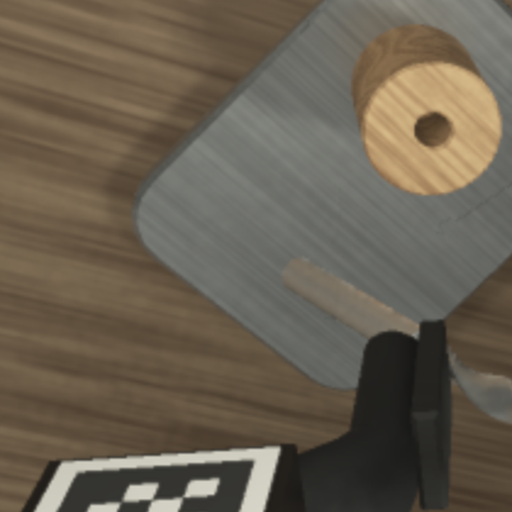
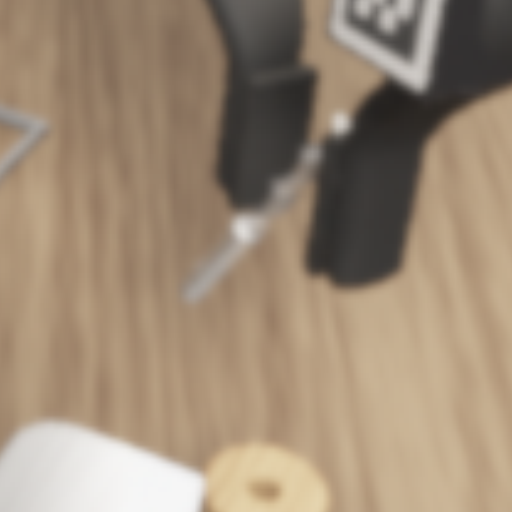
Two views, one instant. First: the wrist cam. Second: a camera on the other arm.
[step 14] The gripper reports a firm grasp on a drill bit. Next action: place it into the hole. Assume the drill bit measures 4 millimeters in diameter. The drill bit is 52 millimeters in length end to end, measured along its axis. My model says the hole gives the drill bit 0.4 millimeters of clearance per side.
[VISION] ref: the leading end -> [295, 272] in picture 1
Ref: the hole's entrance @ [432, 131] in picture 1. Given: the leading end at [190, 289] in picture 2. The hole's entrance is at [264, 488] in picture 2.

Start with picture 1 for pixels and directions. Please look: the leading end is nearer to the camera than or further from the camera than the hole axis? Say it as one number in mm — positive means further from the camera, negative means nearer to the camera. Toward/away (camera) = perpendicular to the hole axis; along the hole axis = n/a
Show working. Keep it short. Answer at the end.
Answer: Picture 1: leading end at [295, 272], hole at [432, 131]
Picture 2: leading end at [190, 289], hole at [264, 488]
Let g be the gap along the axis, d the offset away from picture 1's camera, and s the offset to the right in picture 1
s ≈ -19.8 mm
In picture 1 it looks 9.2 mm out along the axis: 0.34 g + 0.93 d + 0.16 s = 9.2
In picture 2 it looks 24.6 mm out along the axis: 0.71 g - 0.51 d - 0.49 s = 24.6
Solving: g = 24.2 mm, d = 4.5 mm
So: 4.5

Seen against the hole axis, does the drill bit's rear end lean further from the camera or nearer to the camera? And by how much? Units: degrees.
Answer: further, 7°

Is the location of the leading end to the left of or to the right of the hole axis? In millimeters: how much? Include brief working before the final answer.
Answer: Leading end at [295, 272], hole at [432, 131]
Gap along the axis ≈ 24.4 mm
Pushed straight in, it lands at [289, 195]
Its miss has a component of 153.5 px to the left
Scale that way ≈ 7.75 px/mm
Offset = 153.5 / 7.75 = 19.8 mm
So: left, 19.8 mm

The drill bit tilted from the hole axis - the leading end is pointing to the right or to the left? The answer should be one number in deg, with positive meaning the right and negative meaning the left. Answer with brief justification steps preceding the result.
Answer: Leading end at [295, 272]
30 mm back along its center line: [463, 375]
If it were straight, that would be at [305, 407]
The difference has a component of 160.8 px to the right
At about 10.71 px/mm, that's 160.8 / 10.71 = 15.0 mm
Its rear end leans asin(15.0 / 30) = 30° that way, so its leading end points to the left
So: -30
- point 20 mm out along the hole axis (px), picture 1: [454, 184]
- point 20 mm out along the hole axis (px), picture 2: [292, 389]
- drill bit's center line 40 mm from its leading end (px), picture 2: [300, 174]
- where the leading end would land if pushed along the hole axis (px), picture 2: [165, 412]
